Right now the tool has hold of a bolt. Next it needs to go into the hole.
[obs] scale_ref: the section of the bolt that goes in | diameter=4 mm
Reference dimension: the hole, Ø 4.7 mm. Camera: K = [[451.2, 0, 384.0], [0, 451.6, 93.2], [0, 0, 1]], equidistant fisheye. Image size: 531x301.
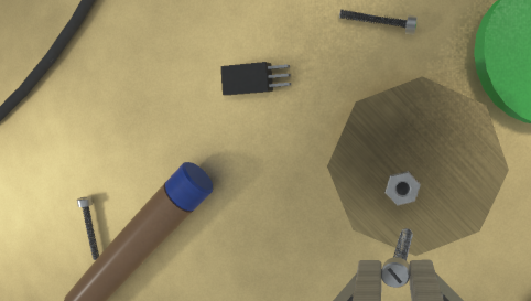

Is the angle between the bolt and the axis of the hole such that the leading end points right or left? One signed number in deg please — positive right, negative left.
8
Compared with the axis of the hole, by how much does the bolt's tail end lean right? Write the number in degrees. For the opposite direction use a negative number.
-8
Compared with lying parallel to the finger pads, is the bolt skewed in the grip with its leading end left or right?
Right
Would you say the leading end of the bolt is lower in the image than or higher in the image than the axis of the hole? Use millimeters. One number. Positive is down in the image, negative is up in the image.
12.2
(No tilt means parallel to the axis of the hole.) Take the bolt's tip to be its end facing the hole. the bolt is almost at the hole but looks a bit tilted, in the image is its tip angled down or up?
its tip is angled up.
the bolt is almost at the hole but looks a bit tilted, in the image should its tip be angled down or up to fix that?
its tip should be angled down.
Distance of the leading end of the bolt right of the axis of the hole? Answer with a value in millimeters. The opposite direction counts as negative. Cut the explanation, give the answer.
0.8
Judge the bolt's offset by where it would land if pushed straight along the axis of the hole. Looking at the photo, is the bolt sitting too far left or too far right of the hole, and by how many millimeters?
Too far right, 0.8 mm
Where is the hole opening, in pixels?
(402, 188)
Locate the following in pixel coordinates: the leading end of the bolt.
(406, 233)
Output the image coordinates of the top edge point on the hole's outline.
(402, 182)
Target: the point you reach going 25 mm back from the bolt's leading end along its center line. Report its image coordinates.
(397, 267)
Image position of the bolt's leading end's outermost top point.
(406, 228)
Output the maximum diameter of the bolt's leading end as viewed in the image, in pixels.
12 px
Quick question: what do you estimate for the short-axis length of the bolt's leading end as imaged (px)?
11 px
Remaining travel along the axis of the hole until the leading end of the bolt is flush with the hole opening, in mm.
Unclear from nearly end-on: about 5 to 21 mm. A side view would help.
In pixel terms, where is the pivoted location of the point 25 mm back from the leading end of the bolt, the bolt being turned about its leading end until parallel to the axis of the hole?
(411, 261)
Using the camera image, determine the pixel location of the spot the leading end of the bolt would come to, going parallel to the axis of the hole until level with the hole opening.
(405, 223)
